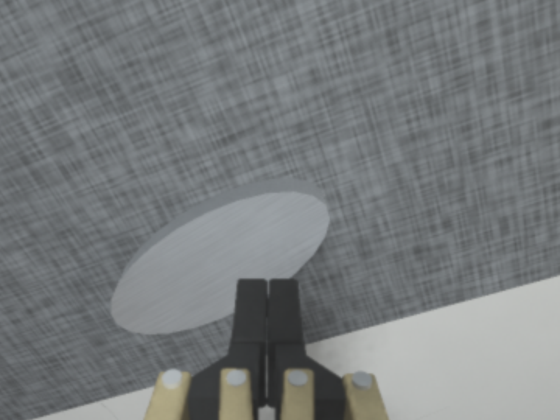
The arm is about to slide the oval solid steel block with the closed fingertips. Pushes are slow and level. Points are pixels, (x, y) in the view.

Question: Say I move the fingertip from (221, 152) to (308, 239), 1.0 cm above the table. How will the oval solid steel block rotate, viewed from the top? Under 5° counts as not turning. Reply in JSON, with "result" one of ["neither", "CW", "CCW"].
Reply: {"result": "CW"}
